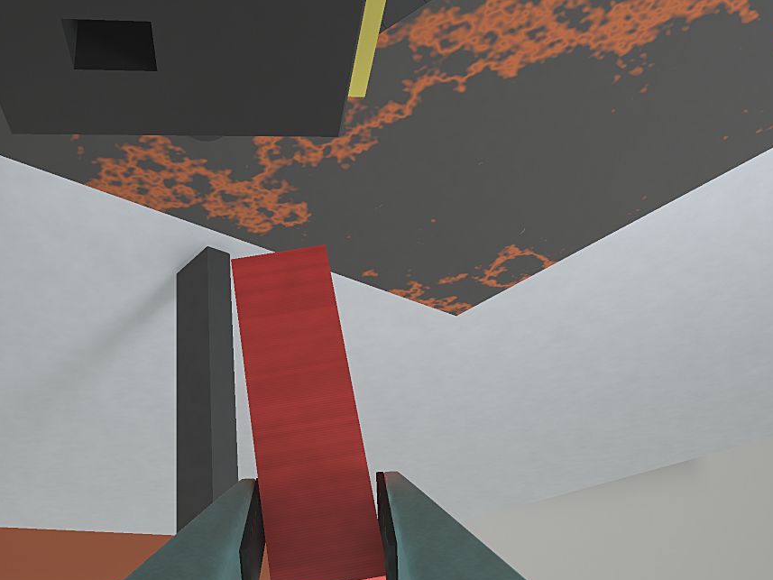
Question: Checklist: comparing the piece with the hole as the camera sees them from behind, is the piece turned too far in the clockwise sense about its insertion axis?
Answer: No
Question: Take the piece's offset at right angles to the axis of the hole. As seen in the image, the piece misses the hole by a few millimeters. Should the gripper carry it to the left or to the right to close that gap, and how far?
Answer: To the left, 40 mm
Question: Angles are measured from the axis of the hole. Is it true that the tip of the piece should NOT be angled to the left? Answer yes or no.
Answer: yes
